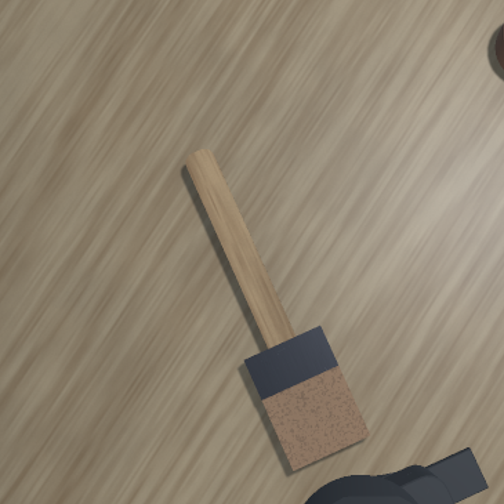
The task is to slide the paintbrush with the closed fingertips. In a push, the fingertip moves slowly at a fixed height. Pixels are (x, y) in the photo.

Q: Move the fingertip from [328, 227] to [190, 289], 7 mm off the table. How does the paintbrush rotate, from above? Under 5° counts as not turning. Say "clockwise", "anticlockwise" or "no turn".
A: anticlockwise
